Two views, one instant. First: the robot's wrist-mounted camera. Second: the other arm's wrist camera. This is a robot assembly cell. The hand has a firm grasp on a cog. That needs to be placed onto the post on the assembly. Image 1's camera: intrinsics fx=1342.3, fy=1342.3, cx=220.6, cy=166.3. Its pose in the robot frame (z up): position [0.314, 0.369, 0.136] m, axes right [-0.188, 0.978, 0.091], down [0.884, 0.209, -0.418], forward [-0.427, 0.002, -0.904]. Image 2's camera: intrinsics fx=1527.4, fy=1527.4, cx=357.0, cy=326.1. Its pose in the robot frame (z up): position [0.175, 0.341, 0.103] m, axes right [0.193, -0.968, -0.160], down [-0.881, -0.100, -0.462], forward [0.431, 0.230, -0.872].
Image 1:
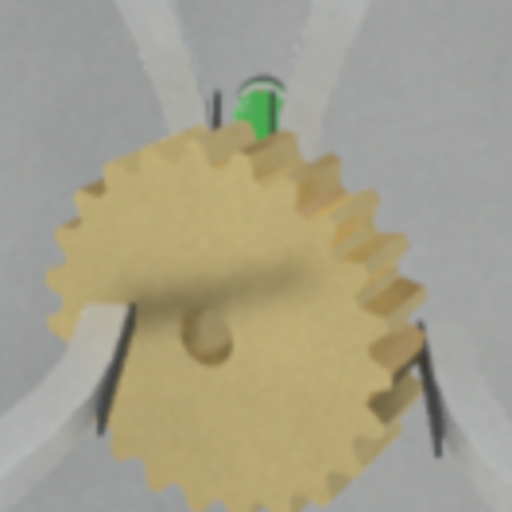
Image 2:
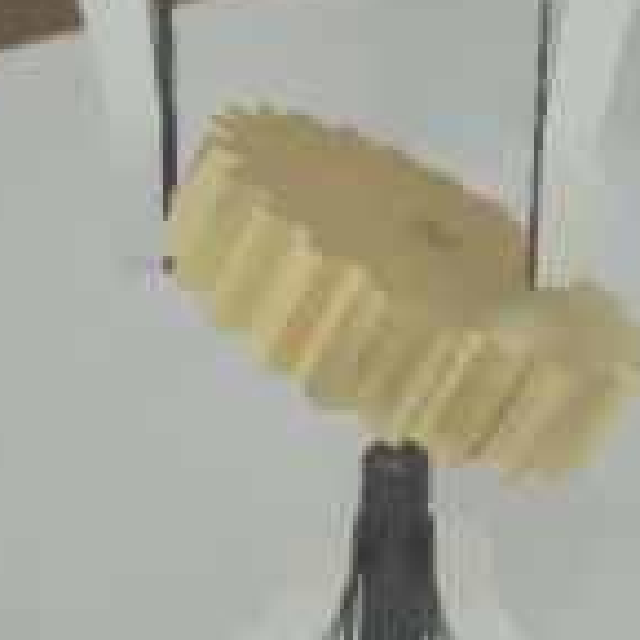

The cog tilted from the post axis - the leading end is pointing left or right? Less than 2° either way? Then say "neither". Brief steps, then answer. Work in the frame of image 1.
Leading end at [253, 306]
10 mm back along its center line: [218, 329]
If it were straight, that would be at [250, 334]
The difference has a component of 32.9 px left
At about 7.3 px/mm, that's 32.9 / 7.3 = 4.5 mm
Its rear end leans asin(4.5 / 10) = 27° that way, so its leading end points right
Answer: right

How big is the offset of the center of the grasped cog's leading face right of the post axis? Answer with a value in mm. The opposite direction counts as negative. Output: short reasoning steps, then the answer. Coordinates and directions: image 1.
Leading end at [253, 306], post at [241, 268]
Gap along the axis ≈ 14.4 mm
Pushed straight on, it lands at [256, 269]
Its miss has a component of 15.1 px right
Scale that way ≈ 6.5 px/mm
Offset = 15.1 / 6.5 = 2.3 mm
Answer: 2.3
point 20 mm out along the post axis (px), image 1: [235, 320]
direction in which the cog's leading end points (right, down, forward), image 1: [0.50, -0.24, 0.83]
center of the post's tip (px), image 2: [396, 448]
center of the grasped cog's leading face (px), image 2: [378, 330]
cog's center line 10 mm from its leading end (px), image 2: [421, 256]
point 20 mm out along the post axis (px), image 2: [400, 284]
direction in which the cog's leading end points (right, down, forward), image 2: [-0.46, 0.82, 0.34]
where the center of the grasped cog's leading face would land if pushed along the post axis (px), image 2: [376, 447]

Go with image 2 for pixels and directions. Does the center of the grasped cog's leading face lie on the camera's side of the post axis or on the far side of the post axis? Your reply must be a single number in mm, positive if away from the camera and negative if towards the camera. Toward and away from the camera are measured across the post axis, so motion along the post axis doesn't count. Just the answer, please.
0.2
